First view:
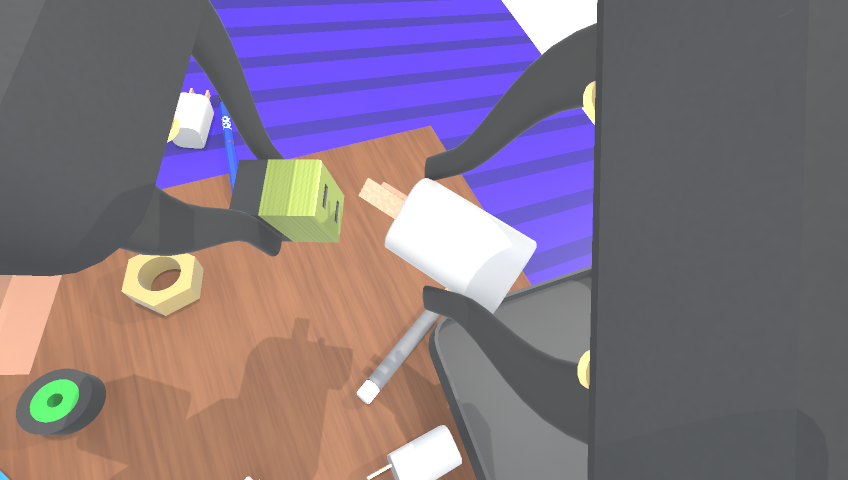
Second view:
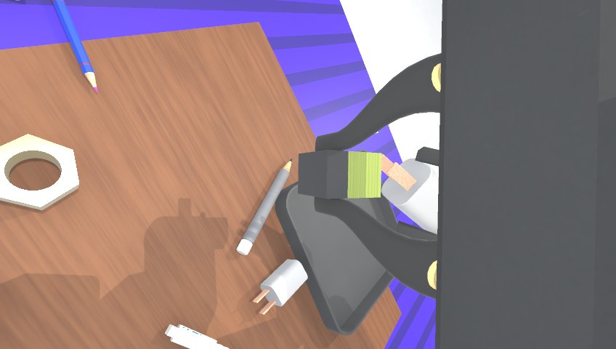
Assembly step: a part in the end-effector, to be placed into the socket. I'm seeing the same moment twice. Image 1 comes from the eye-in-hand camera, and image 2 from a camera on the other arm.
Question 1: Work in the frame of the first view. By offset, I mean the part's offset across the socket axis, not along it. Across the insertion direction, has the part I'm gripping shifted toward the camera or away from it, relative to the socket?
It has shifted away from the camera.
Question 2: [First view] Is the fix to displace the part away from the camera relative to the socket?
No
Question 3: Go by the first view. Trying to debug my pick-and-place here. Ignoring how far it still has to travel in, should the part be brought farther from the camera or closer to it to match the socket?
Closer
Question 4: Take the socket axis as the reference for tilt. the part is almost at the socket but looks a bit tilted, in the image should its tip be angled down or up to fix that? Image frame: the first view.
its tip should be angled down.
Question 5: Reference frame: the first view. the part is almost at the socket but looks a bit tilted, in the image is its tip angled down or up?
its tip is angled up.
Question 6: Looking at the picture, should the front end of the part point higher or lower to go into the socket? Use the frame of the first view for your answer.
lower
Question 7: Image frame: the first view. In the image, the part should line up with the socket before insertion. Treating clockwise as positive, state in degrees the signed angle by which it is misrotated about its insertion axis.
-23.9°
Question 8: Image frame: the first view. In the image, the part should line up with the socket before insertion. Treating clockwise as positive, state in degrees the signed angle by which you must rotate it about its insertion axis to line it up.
+23.9°
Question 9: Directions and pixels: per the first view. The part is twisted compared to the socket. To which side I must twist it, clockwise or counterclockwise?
Clockwise
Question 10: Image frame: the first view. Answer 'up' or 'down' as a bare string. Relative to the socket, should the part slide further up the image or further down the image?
down
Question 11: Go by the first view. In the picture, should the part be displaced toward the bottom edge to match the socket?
Yes
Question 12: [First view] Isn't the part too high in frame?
Yes
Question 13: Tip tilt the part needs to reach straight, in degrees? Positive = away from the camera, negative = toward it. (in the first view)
-13.2°
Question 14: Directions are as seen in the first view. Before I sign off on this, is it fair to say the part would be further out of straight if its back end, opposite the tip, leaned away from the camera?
No
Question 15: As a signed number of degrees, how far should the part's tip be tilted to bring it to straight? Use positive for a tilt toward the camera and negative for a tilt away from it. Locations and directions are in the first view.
+13.2°
